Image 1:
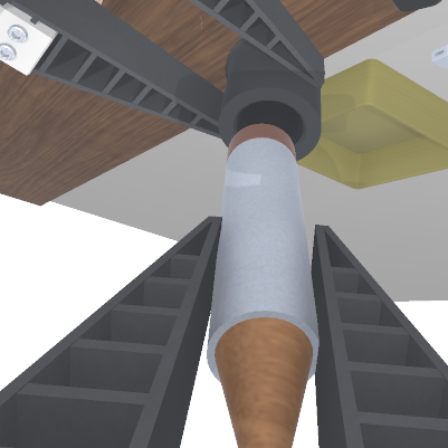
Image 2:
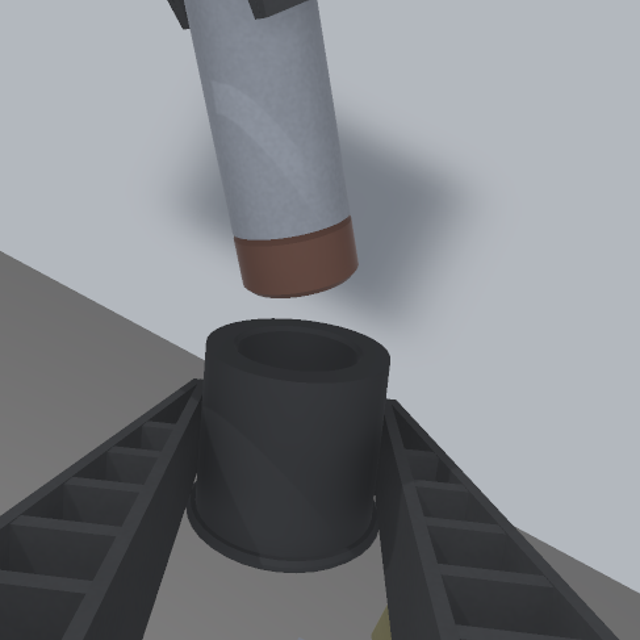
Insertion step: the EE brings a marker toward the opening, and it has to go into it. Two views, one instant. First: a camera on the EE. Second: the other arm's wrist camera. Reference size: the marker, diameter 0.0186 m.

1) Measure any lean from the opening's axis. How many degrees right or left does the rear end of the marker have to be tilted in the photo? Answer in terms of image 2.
15° right.
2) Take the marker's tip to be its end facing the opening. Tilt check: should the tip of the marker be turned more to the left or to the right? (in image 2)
left
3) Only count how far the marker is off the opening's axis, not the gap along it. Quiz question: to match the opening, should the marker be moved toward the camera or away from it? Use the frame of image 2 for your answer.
Away from it
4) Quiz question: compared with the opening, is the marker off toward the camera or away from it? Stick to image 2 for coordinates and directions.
Toward it
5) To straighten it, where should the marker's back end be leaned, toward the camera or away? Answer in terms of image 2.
It should be leaned away from the camera.
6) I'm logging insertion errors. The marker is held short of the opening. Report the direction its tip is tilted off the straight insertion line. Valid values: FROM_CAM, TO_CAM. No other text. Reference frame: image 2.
FROM_CAM
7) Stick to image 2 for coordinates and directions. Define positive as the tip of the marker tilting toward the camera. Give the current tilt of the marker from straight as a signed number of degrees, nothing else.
-6
